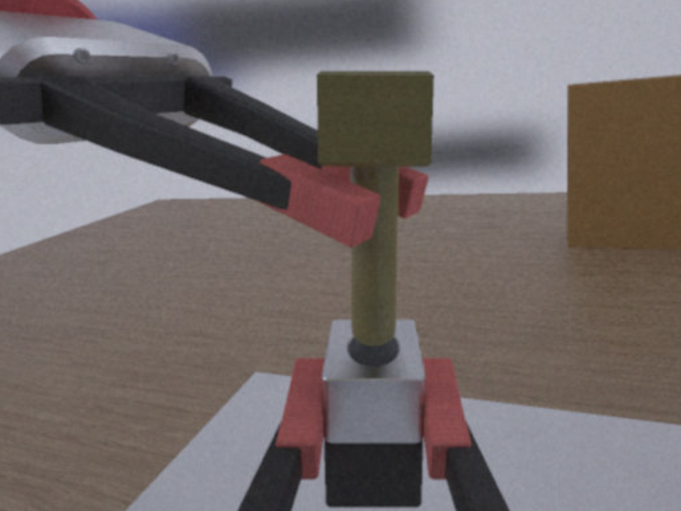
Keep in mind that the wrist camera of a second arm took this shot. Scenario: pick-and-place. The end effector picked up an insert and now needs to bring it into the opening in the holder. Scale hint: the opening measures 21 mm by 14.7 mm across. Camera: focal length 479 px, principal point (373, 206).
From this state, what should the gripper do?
It's lined up and straight, so slide it straight in.

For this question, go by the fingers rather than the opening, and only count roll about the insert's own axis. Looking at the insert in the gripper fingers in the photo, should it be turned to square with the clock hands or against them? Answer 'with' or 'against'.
with

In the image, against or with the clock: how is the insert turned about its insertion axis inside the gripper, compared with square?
against the clock

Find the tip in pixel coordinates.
(373, 328)

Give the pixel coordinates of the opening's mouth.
(373, 345)

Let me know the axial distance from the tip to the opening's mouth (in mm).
5.3 mm

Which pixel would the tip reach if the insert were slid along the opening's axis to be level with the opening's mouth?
(373, 345)
